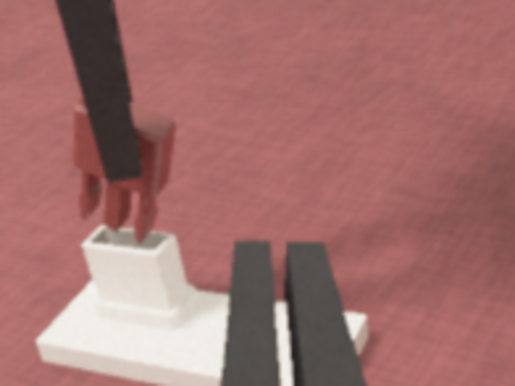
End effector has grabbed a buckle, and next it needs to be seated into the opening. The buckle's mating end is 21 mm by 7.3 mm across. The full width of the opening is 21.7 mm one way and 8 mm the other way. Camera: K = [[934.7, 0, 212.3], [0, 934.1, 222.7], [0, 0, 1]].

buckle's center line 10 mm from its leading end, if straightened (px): x=108, y=191
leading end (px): x=116, y=222
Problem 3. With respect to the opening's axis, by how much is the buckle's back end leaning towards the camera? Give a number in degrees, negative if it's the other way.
17
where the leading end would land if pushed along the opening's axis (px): x=119, y=234
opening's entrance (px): x=128, y=239
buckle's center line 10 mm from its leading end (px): x=118, y=195
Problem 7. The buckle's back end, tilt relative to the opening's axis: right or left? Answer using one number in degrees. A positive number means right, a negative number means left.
14
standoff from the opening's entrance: 3.8 mm
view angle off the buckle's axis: 46°
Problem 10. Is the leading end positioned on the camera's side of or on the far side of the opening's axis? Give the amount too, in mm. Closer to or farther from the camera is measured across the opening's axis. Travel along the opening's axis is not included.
far side, 3.5 mm
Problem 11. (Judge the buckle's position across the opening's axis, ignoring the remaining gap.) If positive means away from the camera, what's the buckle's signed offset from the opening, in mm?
+3.5 mm
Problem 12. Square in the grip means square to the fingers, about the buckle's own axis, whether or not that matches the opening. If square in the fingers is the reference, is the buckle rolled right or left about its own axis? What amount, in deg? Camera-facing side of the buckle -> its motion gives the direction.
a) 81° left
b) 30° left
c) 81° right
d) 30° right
b
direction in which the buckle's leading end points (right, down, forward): [-0.13, 0.71, 0.69]
